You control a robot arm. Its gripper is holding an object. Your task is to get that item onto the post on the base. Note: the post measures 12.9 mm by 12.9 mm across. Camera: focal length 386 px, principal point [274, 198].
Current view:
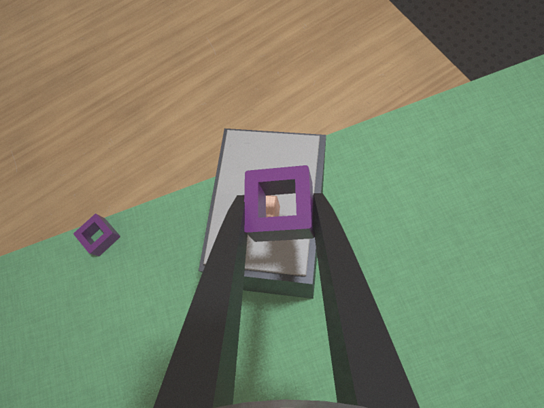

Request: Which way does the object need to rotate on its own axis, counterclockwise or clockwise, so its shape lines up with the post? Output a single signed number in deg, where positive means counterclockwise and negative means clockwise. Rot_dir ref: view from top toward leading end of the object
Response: -8

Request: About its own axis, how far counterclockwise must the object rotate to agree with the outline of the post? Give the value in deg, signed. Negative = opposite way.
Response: -8

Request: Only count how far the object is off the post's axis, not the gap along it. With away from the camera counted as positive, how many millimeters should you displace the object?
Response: 16.1 mm

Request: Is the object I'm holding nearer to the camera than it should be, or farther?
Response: It's nearer than it should be.

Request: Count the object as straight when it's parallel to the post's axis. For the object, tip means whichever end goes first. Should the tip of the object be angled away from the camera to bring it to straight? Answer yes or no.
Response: yes

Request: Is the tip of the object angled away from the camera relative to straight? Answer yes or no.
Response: no

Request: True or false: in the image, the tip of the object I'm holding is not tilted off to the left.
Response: True

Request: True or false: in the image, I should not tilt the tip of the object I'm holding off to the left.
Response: False

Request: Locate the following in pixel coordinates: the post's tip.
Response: [263, 205]

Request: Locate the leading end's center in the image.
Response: [283, 210]

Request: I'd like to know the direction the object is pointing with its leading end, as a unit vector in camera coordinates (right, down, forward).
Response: [0.19, 0.34, 0.92]

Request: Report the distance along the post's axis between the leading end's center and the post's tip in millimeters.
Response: 31.4 mm

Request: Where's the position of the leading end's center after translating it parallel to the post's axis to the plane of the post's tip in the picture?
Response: [287, 227]

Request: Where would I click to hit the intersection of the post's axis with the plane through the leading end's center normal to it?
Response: [255, 185]

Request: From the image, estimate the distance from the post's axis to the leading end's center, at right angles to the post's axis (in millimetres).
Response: 18.0 mm

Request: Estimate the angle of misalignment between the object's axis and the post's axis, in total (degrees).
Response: 5 degrees
